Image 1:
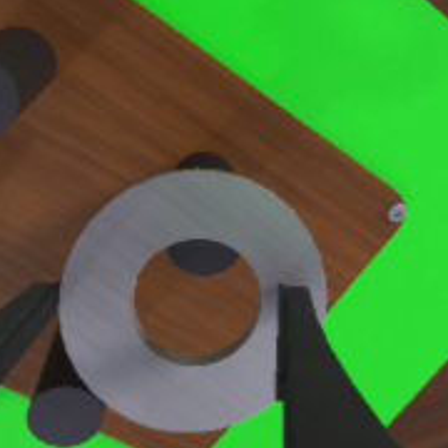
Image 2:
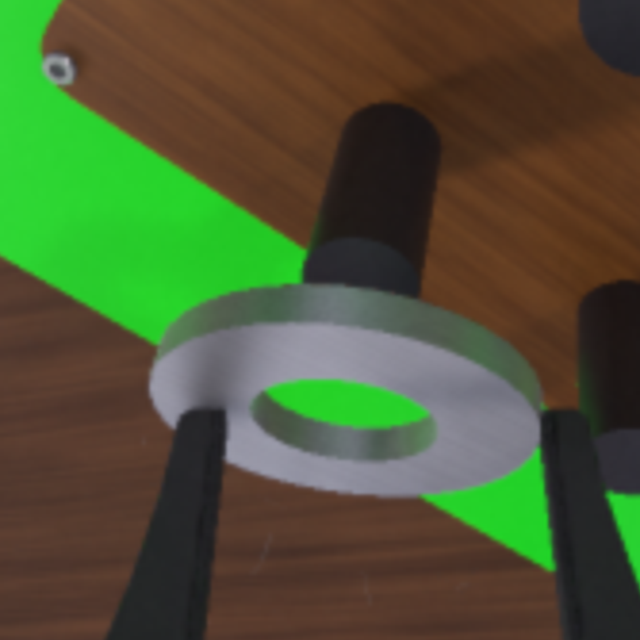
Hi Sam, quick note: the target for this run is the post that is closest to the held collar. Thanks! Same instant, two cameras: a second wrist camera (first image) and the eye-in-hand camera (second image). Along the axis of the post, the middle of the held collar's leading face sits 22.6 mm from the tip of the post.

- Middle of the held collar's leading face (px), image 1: [197, 294]
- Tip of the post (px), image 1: [205, 241]
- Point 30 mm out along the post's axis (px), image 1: [206, 310]
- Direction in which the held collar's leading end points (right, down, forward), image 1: [-0.14, -0.04, 0.99]
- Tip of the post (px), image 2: [360, 285]
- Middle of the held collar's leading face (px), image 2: [349, 387]
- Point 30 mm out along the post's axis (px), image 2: [328, 429]
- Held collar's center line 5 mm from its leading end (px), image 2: [344, 419]
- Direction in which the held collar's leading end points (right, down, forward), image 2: [0.12, -0.86, 0.50]
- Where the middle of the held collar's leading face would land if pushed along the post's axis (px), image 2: [371, 282]
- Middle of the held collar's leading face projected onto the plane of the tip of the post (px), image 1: [198, 244]
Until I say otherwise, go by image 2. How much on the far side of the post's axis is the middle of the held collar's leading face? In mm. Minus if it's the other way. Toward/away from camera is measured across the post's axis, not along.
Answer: -1
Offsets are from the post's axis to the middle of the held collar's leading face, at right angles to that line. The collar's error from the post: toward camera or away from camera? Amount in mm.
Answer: Toward camera, 1 mm.
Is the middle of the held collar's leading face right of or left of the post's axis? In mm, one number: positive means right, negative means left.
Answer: 2
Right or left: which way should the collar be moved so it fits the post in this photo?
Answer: left
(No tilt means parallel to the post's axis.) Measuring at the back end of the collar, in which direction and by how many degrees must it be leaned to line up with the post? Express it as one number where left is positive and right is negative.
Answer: +3°
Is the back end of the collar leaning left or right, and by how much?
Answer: Right, 3°
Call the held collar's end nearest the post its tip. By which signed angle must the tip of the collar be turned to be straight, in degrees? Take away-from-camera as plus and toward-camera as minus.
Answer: +15°
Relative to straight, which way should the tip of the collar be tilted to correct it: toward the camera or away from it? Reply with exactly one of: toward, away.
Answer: away
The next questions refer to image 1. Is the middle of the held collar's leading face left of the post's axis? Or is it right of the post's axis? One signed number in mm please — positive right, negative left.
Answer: -2
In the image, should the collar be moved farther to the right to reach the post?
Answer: Yes
